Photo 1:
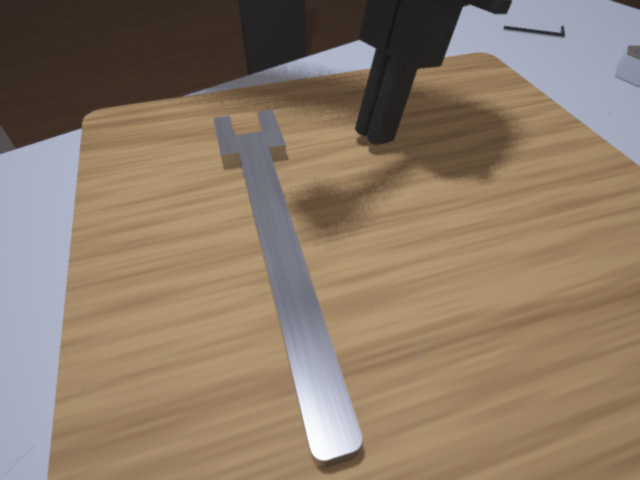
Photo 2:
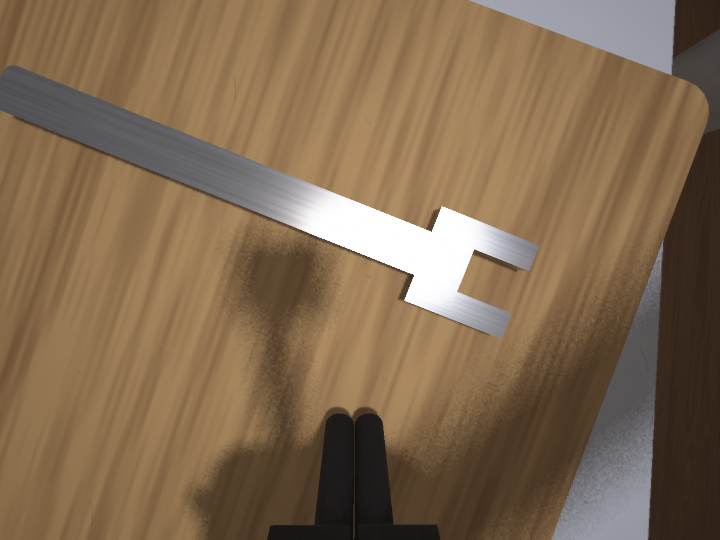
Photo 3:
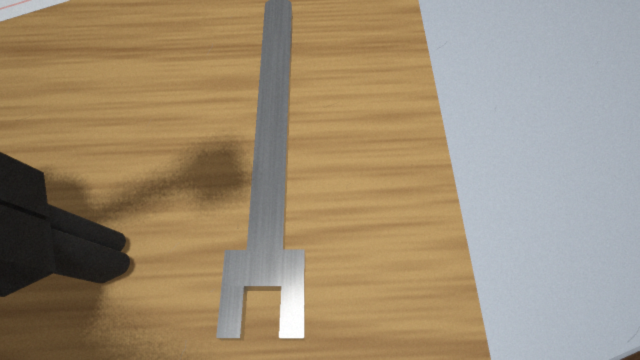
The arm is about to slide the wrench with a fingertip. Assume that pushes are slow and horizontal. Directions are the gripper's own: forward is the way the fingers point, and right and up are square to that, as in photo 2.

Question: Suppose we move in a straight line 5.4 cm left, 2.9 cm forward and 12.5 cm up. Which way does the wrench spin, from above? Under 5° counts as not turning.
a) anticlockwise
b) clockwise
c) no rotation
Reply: b

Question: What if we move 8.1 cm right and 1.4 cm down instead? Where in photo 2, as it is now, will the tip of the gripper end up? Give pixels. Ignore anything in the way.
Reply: [547, 460]

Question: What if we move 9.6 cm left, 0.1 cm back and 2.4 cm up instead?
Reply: [104, 381]
